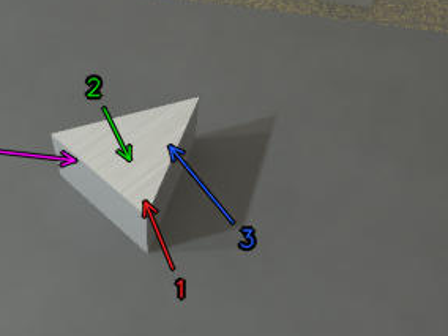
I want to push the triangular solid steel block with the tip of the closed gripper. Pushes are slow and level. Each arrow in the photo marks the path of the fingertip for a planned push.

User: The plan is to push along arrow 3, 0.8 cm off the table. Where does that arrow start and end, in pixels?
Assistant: From (232, 222) to (170, 146)

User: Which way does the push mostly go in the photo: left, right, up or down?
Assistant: up

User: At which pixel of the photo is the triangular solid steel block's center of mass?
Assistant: (134, 166)

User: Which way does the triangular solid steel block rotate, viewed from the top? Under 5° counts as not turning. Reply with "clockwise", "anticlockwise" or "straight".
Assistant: anticlockwise
